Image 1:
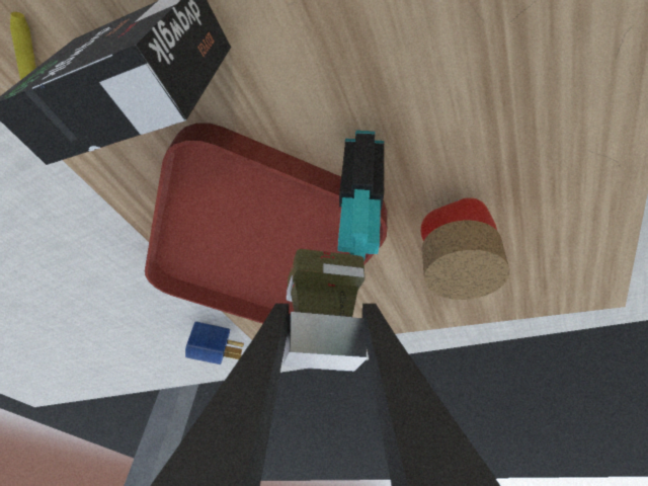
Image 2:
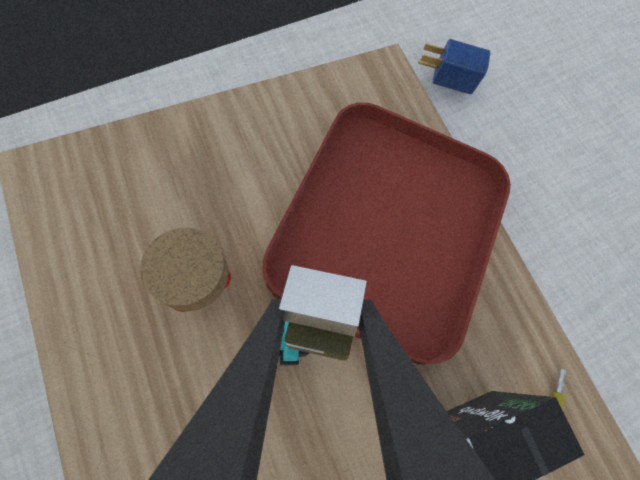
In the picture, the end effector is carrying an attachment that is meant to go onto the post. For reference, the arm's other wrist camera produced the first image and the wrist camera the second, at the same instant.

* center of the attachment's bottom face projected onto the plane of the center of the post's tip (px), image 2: (321, 325)
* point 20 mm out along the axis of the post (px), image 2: (292, 336)
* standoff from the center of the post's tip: 6.5 mm
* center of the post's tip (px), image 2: (291, 339)
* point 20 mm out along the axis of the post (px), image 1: (356, 285)

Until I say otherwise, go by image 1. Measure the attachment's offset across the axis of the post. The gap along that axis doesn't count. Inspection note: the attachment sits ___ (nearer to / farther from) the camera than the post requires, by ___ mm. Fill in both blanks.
Farther from, 7.9 mm

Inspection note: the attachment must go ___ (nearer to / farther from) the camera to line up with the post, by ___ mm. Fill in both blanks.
Nearer to, 7.9 mm

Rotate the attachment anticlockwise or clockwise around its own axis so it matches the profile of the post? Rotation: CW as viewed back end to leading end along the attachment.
anticlockwise

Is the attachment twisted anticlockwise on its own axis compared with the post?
no
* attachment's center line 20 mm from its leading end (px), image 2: (323, 312)
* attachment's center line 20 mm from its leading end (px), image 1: (324, 307)

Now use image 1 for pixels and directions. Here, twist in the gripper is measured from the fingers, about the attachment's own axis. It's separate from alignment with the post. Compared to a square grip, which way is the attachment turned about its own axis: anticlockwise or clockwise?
clockwise
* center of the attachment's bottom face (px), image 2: (323, 323)
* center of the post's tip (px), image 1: (358, 250)
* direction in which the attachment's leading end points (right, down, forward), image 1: [0.00, -0.83, 0.55]

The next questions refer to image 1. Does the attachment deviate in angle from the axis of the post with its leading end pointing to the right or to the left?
left
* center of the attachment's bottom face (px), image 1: (324, 268)

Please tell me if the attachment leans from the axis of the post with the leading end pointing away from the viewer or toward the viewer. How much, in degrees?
8° toward

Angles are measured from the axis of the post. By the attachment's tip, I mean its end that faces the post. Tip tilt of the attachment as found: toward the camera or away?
As found, the tip is tilted 8° toward the camera.
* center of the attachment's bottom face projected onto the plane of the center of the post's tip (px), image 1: (325, 258)

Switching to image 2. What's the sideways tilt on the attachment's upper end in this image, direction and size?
Left, 5°
